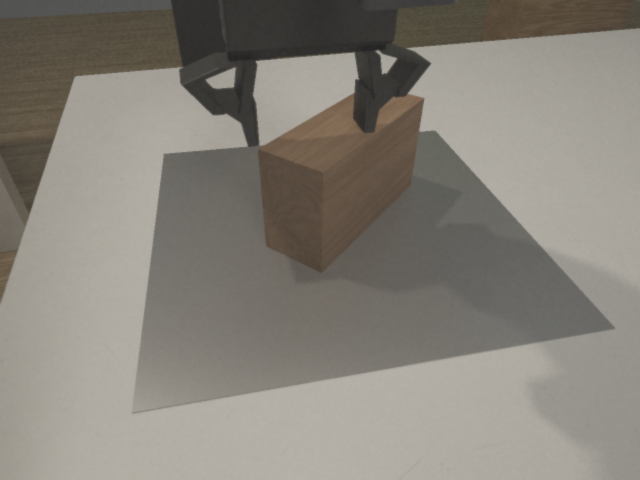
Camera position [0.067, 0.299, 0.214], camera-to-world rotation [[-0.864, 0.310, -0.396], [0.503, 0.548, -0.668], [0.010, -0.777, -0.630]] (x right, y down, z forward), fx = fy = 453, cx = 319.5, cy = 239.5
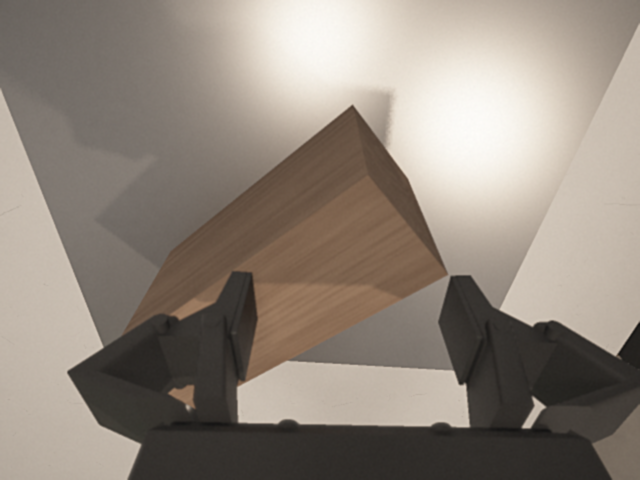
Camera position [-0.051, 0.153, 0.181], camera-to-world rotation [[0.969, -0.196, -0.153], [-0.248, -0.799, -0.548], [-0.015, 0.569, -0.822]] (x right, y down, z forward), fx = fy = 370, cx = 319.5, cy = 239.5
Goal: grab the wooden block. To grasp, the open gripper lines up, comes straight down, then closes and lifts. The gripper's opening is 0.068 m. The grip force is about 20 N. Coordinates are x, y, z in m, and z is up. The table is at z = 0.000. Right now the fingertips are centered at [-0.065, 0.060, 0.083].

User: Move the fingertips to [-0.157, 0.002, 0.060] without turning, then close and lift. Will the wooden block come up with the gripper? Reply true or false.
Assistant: false

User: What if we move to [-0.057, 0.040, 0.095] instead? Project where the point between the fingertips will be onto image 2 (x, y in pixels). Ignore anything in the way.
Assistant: [383, 357]

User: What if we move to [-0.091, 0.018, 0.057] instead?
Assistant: [312, 330]

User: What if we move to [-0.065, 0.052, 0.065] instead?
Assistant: [351, 281]

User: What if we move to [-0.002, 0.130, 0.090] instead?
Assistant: [571, 41]
